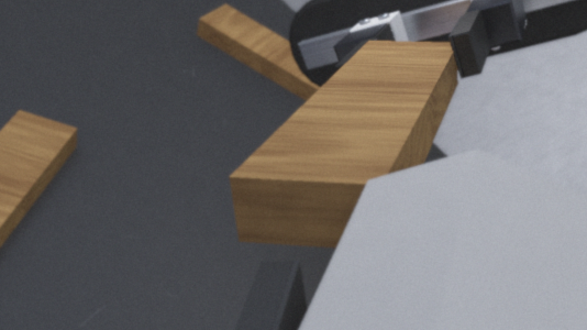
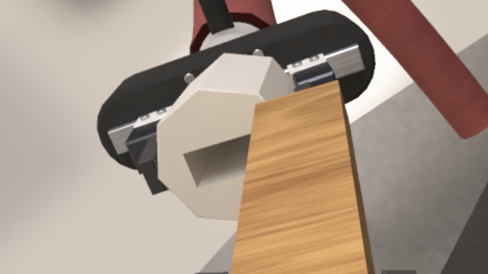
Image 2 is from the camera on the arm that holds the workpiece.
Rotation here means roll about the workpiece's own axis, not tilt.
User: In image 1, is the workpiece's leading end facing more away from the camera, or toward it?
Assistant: toward

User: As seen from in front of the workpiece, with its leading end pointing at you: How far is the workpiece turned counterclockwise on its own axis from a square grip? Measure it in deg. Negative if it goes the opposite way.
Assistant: -16.0

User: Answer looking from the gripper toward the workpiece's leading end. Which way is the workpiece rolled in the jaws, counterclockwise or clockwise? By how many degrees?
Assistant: 16.0 degrees counterclockwise

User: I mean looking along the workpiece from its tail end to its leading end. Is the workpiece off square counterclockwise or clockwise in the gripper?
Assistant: counterclockwise

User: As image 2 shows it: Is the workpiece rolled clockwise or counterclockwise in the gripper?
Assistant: counterclockwise
